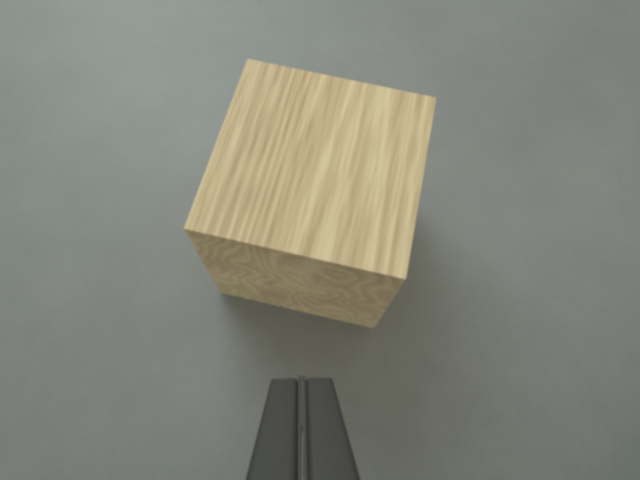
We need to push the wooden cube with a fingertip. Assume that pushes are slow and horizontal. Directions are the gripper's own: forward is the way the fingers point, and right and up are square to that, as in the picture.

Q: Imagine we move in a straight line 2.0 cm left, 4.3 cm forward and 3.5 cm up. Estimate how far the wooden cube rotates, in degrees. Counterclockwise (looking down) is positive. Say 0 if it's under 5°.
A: -33
